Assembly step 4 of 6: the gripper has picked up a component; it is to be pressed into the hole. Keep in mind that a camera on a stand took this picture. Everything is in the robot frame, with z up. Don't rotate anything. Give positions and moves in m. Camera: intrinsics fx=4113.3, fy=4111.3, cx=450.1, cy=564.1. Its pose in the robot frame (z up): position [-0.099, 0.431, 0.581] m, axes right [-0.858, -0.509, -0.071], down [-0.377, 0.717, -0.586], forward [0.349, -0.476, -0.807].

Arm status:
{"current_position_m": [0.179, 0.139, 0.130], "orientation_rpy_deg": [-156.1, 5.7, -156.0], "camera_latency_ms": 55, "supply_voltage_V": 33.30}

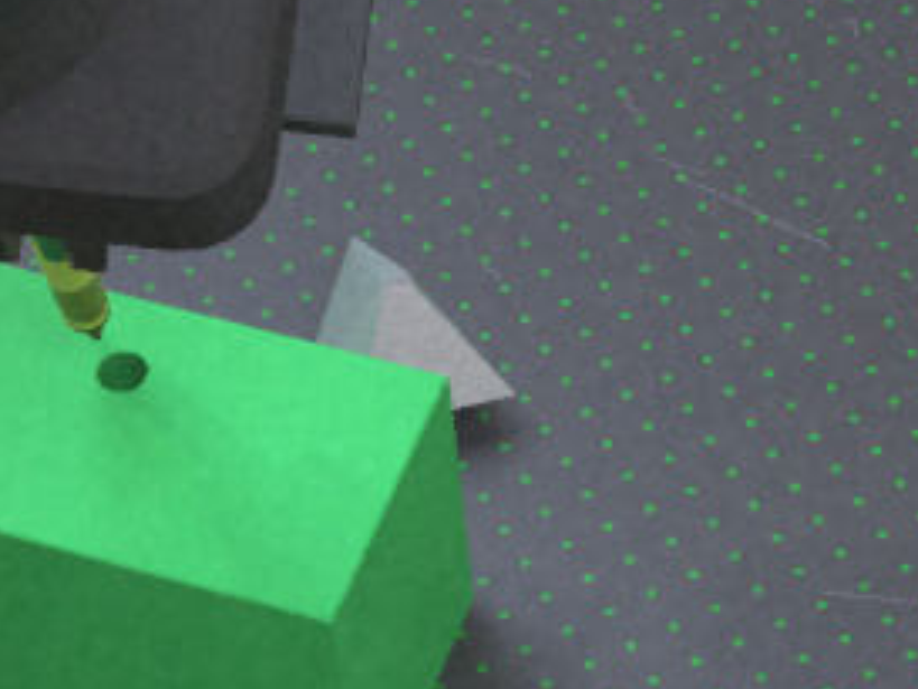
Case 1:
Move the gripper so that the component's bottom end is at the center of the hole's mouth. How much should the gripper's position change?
[-0.006, 0.003, -0.001]
